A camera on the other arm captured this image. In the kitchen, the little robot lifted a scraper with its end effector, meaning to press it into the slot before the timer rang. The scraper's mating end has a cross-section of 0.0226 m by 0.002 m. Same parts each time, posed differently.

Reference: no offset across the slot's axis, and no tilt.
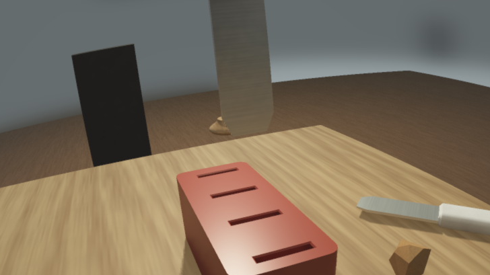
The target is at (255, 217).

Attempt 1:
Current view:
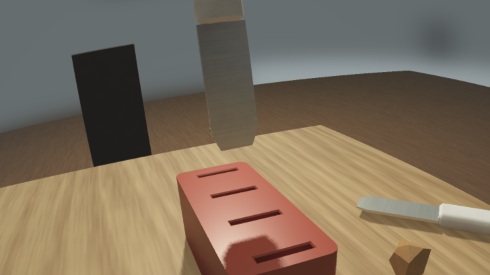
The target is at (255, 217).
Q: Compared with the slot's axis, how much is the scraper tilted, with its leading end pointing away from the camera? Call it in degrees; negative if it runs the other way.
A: -3

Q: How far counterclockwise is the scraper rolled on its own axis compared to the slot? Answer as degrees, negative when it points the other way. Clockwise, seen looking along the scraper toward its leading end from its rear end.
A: 1
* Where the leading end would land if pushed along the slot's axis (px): (241, 204)
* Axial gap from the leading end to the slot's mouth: 29.4 mm

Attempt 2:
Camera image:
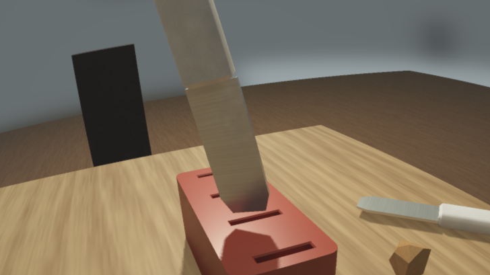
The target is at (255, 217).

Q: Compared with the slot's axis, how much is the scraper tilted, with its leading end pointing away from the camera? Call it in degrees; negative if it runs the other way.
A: 1

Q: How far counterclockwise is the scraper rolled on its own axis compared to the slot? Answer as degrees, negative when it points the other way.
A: -37
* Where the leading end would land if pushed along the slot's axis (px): (250, 224)
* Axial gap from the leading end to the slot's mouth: 6.5 mm

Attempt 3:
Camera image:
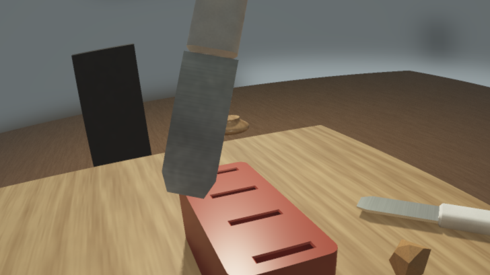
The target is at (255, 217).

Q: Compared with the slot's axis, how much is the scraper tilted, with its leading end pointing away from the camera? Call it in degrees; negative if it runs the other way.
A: -15

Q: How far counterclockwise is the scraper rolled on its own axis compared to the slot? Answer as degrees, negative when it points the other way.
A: -18
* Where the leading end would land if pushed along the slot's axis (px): (191, 236)
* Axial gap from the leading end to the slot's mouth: 20.1 mm

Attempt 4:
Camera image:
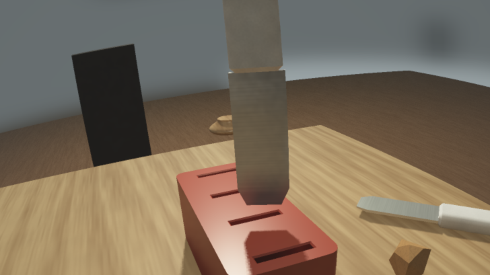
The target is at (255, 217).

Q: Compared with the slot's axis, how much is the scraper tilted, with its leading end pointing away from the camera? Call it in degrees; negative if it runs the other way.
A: 1

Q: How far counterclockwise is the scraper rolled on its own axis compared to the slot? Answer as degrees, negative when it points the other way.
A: -24
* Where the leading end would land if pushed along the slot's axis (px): (264, 220)
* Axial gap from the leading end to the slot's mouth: 8.2 mm

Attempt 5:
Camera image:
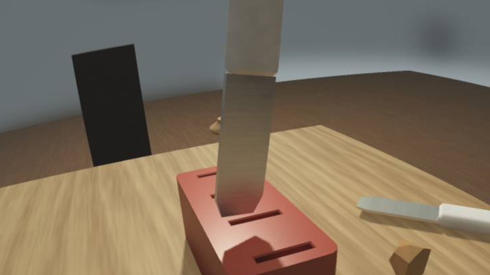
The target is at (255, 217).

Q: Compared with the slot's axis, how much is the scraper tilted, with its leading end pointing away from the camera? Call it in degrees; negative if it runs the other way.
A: -4

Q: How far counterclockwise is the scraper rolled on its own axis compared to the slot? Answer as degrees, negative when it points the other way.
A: 12
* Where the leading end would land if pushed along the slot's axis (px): (238, 231)
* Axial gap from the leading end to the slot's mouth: 8.5 mm

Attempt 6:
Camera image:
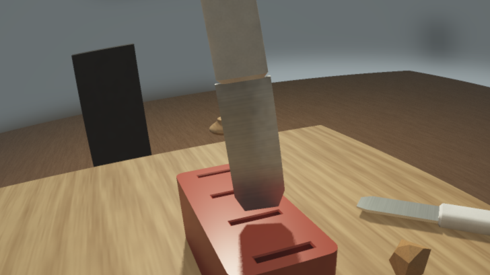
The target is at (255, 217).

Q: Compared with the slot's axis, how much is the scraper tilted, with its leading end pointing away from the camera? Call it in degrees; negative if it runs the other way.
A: 2

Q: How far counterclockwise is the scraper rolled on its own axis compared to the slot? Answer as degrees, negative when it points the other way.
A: -17
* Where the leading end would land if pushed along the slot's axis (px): (262, 218)
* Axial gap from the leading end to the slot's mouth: 5.0 mm

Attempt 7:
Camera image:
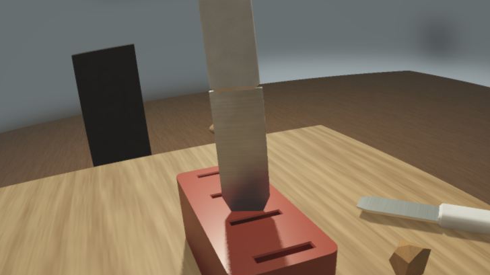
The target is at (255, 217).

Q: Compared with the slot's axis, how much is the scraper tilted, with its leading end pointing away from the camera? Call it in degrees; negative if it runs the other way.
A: 2

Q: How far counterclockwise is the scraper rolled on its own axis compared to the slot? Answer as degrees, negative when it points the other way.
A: -26
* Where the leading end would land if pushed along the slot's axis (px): (247, 211)
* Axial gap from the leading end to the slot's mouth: 0.2 mm
